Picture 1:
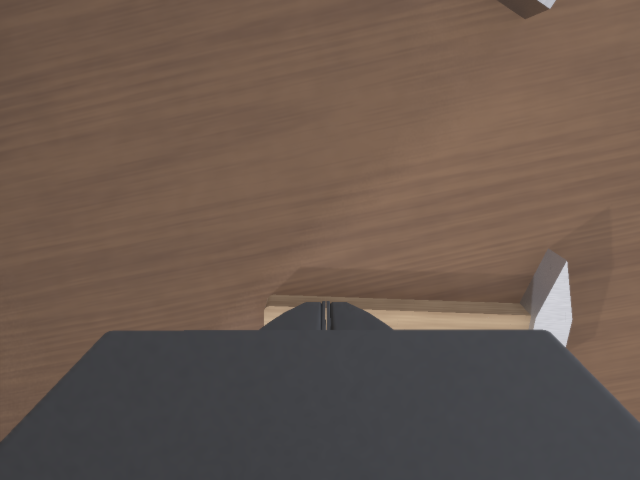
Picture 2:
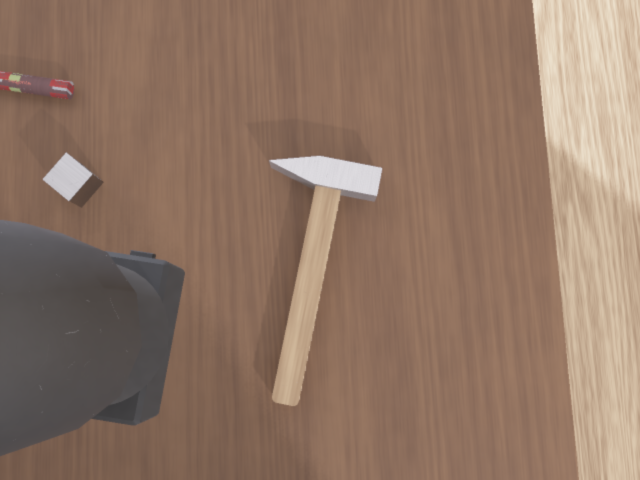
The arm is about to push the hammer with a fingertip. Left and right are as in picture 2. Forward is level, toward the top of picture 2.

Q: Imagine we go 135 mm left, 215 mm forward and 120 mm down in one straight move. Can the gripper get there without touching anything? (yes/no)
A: yes
